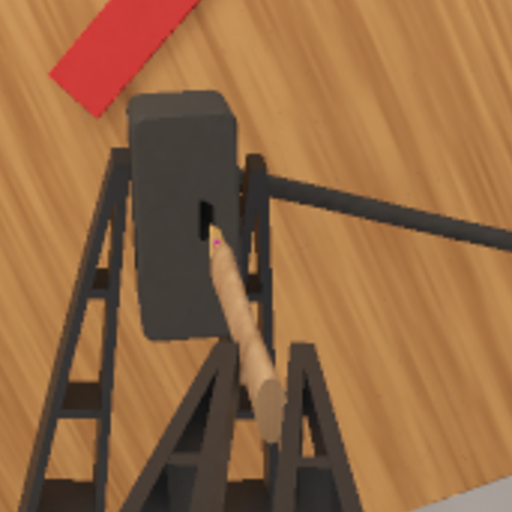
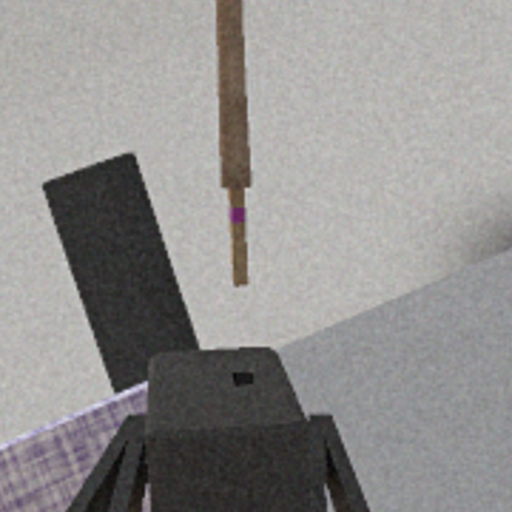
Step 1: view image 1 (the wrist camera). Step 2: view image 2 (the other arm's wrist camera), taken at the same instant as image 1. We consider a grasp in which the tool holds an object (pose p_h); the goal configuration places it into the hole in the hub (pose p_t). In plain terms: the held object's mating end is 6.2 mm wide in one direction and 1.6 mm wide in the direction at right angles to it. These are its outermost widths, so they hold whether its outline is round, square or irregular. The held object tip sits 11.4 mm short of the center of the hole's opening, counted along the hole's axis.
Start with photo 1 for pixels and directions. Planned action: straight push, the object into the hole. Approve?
Yes. It's lined up and straight, so slide it straight in.
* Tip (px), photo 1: (215, 243)
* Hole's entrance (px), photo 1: (206, 220)
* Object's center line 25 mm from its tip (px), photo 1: (235, 305)
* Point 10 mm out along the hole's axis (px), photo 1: (213, 240)
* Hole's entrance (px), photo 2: (243, 378)
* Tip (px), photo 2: (240, 282)
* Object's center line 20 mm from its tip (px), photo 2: (232, 107)
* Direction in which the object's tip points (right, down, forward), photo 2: [0.03, 0.97, 0.26]
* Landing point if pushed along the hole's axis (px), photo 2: (244, 378)
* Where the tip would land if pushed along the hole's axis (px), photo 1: (207, 220)

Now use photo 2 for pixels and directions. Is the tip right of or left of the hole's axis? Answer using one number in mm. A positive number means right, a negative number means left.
0.1
